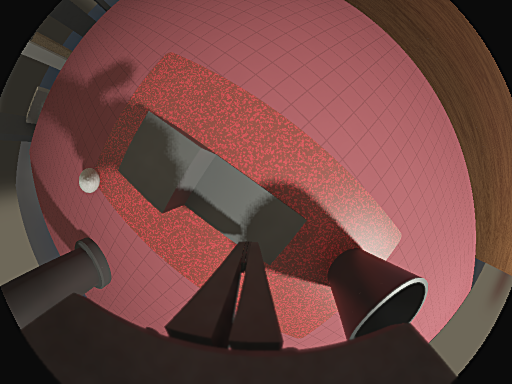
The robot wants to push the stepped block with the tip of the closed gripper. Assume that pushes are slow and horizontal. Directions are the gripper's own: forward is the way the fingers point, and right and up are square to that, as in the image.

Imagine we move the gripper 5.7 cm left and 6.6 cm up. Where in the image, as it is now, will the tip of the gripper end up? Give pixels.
(181, 167)

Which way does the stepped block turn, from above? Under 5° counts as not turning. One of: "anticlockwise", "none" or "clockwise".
none

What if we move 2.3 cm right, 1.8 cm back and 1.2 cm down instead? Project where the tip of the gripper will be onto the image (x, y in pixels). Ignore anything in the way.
(276, 269)

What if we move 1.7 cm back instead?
(247, 254)
